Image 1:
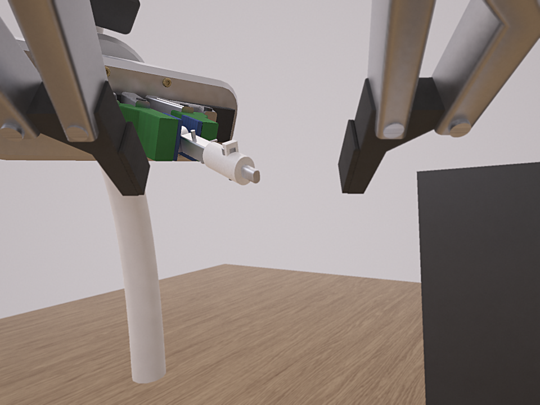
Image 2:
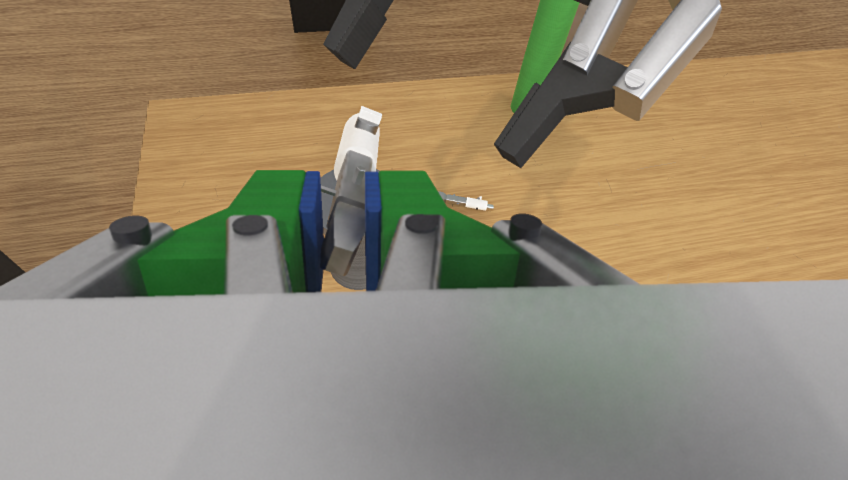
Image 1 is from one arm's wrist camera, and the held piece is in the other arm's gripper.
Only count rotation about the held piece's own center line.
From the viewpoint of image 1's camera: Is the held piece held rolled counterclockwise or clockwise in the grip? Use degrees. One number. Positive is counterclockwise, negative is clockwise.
19

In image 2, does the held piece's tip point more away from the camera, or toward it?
Away

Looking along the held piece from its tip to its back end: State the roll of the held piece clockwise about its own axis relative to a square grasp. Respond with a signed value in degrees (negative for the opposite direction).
-19

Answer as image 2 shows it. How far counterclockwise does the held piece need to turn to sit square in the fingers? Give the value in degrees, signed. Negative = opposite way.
19

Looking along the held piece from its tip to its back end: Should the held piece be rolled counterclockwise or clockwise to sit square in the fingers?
Clockwise
